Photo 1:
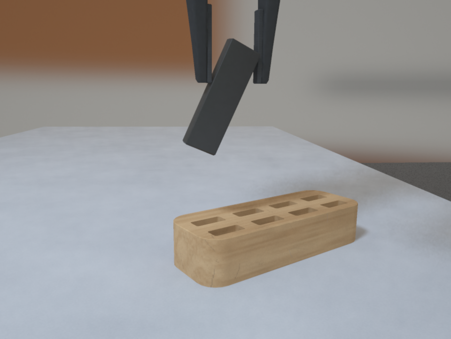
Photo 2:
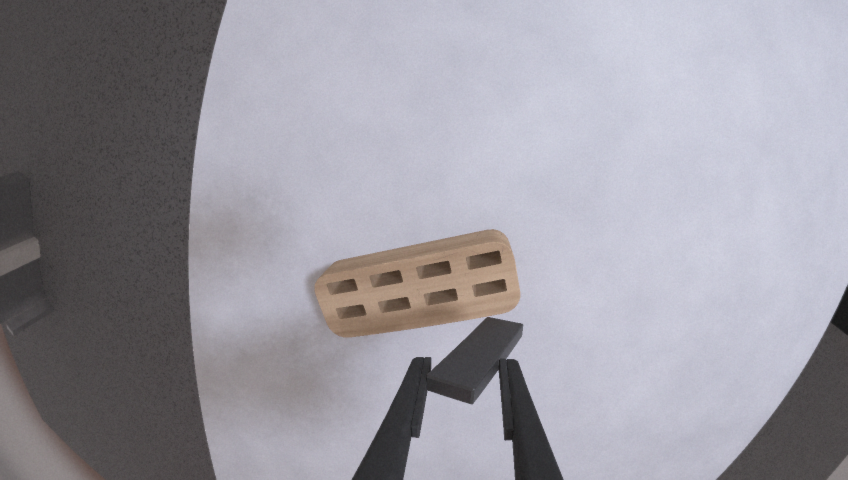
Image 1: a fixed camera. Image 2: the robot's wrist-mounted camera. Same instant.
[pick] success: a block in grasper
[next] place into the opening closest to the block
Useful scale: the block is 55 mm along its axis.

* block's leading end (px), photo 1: (198, 148)
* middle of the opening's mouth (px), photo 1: (208, 221)
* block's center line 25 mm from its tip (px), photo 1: (219, 103)
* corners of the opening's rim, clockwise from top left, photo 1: (189, 222), (218, 216), (226, 219), (197, 226)
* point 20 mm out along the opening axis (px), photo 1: (208, 184)
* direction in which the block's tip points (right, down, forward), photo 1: [-0.42, 0.90, 0.11]
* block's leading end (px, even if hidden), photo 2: (504, 326)
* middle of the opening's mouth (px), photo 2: (489, 288)
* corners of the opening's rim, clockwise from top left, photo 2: (471, 285), (504, 278), (507, 291), (474, 297)
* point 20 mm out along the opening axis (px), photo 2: (491, 305)
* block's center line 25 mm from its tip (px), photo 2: (483, 350)
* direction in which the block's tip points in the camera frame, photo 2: [0.51, -0.18, 0.84]
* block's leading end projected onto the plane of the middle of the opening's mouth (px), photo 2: (498, 289)
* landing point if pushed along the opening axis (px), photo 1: (198, 221)
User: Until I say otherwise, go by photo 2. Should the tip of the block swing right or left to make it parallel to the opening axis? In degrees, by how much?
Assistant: left, 22°
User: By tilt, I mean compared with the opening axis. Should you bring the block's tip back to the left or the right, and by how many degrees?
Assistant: The left, 22°
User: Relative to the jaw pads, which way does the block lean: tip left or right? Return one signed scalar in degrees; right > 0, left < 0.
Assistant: 24
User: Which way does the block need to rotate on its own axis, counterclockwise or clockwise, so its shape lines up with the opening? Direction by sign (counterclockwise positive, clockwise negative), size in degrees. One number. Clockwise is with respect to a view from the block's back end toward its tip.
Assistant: 13
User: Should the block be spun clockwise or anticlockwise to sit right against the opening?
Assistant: anticlockwise
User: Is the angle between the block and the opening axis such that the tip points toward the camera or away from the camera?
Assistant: away
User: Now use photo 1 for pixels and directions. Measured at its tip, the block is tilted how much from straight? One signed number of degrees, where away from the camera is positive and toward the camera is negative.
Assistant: -3°
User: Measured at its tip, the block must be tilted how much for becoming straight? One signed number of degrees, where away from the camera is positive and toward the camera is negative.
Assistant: +3°
